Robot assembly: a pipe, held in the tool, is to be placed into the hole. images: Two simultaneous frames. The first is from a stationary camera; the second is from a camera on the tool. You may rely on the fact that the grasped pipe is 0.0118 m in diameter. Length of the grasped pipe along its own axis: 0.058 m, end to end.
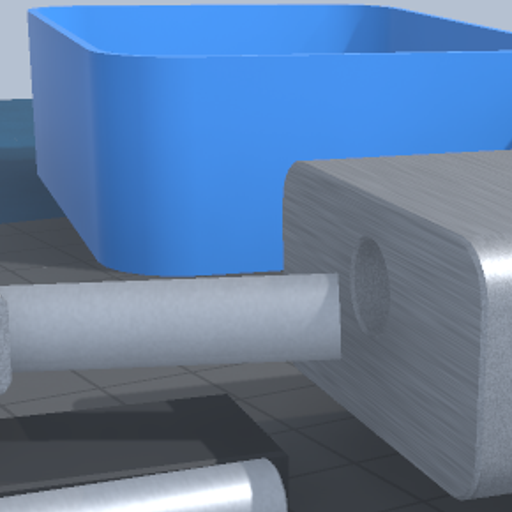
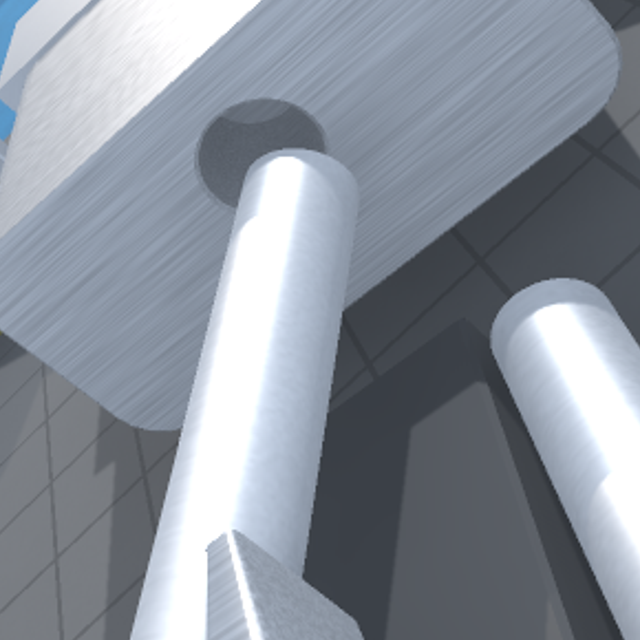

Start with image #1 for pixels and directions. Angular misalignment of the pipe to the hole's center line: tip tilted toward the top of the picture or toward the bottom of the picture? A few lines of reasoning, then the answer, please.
Tip at (339, 316)
30 mm back along its center line: (119, 324)
If it were straight, that would be at (124, 336)
The difference has a component of 12.0 px toward the top of the picture
At about 7.54 px/mm, that's 12.0 / 7.54 = 1.6 mm
Its tail end leans asin(1.6 / 30) = 3° that way, so its tip points toward the bottom of the picture
Answer: Down
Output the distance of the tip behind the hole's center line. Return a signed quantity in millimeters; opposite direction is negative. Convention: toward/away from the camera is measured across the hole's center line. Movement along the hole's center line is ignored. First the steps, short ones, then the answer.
Image #1: tip at (339, 316), hole at (369, 287)
Image #2: tip at (301, 191), hole at (262, 160)
Let g be the gap along the axis, d the offset away from image #1's camera, and s the offset downward in image #1
s ≈ 3.5 mm
In image #1 it looks 4.4 mm out along the axis: 0.93 g + 0.38 d = 4.4
In image #2 it looks 3.5 mm across the axis (right is positive): -0.61 d + 0.79 s = 3.5
Solving: g = 5.2 mm, d = -1.2 mm
Answer: -1.2
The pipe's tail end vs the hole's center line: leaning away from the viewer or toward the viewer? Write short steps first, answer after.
If it were straight, the pipe would be seen about 69° from end-on
It's seen about 89° from end-on
Its tail end leans 89 - 69 = 20° away from the viewer, so its tip points toward the viewer
Answer: Away
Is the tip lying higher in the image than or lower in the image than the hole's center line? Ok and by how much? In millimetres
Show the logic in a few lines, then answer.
Tip at (339, 316), hole at (369, 287)
Gap along the axis ≈ 5.3 mm
Pushed straight in, it lands at (374, 312)
Its miss has a component of 25.5 px toward the bottom of the picture
Scale that way ≈ 7.23 px/mm
Offset = 25.5 / 7.23 = 3.5 mm
Answer: Lower, 3.5 mm
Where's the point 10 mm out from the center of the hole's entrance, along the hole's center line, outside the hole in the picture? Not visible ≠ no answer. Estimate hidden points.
(301, 293)
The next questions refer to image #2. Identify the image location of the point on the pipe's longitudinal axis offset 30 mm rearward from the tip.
(251, 441)
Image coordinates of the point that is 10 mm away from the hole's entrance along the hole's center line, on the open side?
(269, 208)
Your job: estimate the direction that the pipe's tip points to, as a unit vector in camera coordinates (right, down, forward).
[0.20, -0.71, 0.68]
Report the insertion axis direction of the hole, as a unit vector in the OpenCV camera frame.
[-0.02, -0.50, 0.87]
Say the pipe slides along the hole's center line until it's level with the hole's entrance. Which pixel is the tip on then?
(296, 166)
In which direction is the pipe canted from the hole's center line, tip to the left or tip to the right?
Right
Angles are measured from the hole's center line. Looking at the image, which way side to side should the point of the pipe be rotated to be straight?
Left
